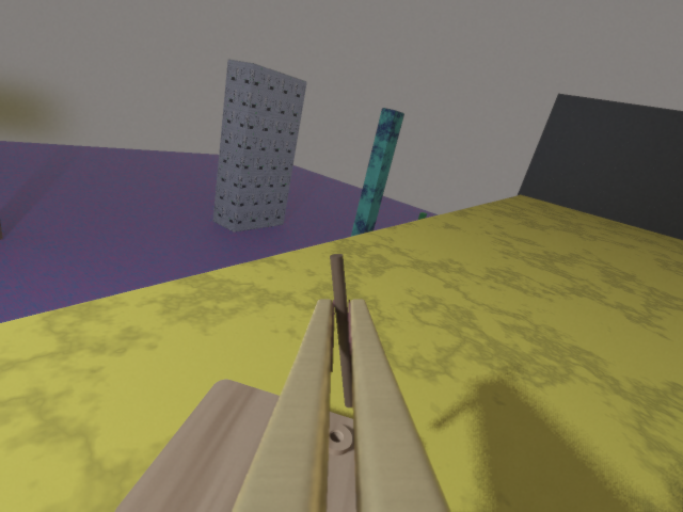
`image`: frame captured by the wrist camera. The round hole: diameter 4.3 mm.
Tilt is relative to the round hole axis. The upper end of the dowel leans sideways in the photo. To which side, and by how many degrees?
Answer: Left, 17.8°

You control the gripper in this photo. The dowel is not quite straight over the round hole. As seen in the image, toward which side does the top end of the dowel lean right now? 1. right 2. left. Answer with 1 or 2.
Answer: 2

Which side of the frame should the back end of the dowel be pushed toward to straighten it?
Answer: Right

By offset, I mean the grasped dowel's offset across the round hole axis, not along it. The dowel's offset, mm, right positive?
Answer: 1.5 mm

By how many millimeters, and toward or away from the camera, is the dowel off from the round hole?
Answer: 4.0 mm away from the camera.
